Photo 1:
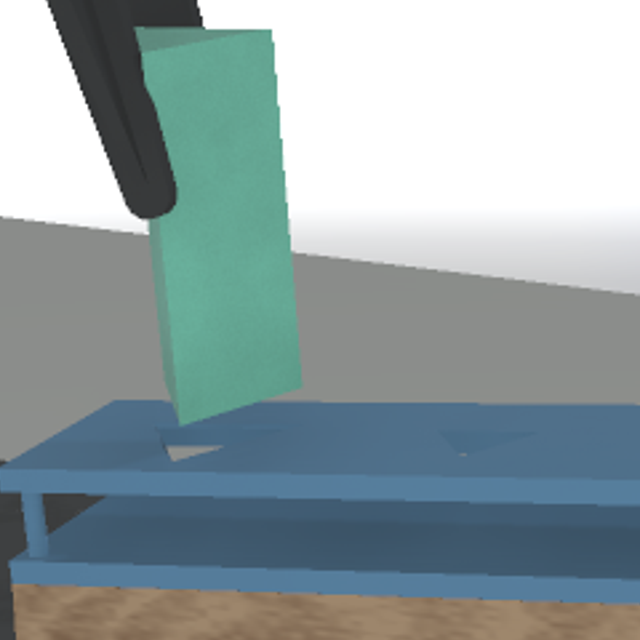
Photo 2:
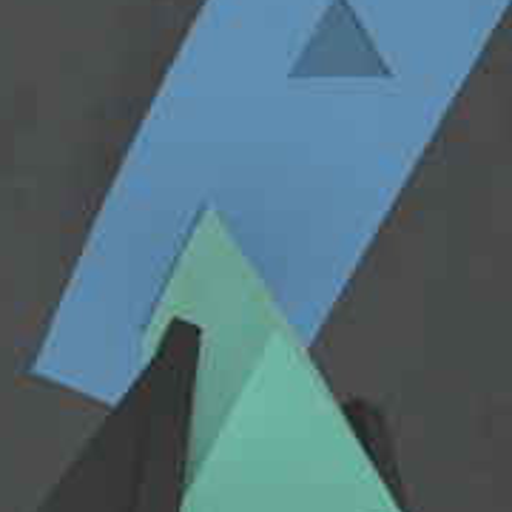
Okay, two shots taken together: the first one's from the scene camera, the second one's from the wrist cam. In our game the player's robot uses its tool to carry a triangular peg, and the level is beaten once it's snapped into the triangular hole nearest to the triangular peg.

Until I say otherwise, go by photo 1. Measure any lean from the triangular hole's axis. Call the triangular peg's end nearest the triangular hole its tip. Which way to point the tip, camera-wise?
Toward the camera.
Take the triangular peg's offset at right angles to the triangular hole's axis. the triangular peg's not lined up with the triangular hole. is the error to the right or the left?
to the right
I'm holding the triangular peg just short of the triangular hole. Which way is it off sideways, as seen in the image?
Right.
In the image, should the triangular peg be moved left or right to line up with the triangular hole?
Left
